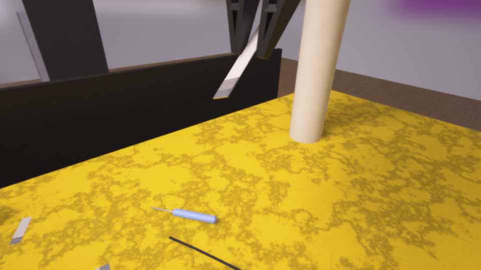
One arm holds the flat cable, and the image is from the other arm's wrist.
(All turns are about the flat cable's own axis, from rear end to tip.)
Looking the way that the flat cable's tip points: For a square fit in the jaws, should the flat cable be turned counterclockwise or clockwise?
Counterclockwise
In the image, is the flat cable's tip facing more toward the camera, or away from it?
Toward
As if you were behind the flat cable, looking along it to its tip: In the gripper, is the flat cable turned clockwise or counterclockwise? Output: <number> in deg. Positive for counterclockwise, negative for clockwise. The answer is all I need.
-27
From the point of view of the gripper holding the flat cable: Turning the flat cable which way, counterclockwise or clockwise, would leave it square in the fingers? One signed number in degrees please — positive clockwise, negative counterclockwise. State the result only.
-27
